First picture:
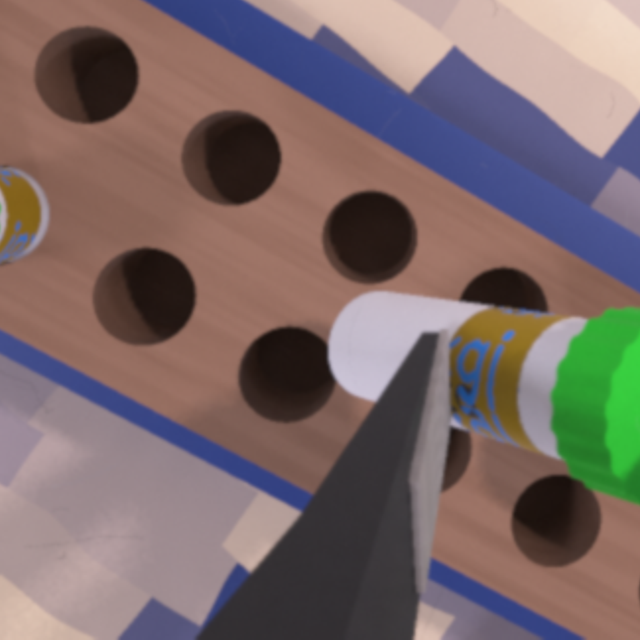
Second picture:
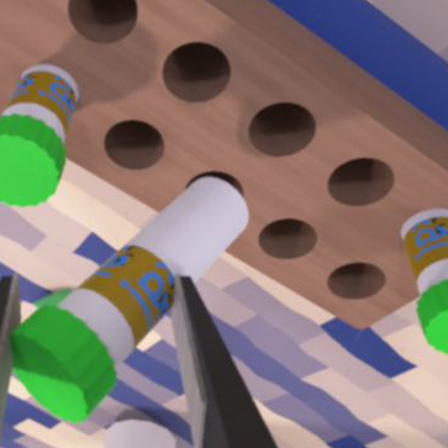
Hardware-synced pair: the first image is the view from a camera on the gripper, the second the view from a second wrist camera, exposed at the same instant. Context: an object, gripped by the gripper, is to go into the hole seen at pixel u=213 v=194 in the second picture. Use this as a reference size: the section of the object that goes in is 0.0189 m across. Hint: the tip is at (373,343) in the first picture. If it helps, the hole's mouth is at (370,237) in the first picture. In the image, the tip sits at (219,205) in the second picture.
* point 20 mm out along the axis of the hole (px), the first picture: (369,240)
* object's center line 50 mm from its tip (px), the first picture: (555,384)
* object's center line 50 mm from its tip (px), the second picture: (109,313)
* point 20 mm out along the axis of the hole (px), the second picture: (213,235)
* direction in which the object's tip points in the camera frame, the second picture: [0.63, -0.49, 0.60]
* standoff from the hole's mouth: 0.027 m
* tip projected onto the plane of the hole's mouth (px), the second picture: (219,149)
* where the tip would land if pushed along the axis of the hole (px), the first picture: (373,325)
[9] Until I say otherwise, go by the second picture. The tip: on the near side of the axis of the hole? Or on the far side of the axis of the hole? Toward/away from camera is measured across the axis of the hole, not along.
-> near side
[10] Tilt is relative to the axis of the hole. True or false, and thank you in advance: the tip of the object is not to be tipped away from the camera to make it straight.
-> True
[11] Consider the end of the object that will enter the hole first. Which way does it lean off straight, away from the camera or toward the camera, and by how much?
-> Away from the camera, 5°
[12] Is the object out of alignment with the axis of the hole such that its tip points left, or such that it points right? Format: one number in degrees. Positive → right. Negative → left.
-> 30
